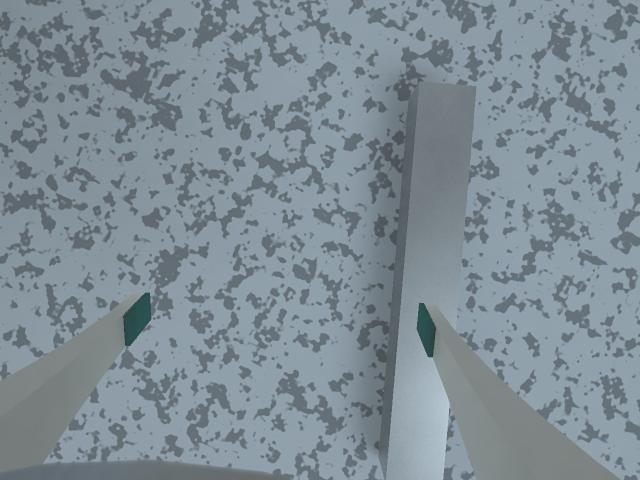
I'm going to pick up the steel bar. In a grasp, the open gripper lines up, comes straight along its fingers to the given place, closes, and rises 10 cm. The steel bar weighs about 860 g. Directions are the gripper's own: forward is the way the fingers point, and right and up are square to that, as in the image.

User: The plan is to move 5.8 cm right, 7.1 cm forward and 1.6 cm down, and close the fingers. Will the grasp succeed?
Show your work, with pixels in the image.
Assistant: Open fingertips: (334, 281) and (515, 288)
Their height above the table: 1.3 cm
Way in: clear.
The fingers overlap it by 1.5 cm from their tips.
Width at the pads: 2.4 cm
Once gripped, the pads press on it head-on.
Weight: about 860 g
Center of mass: (424, 282)
The pads can hold that.
Answer: Yes
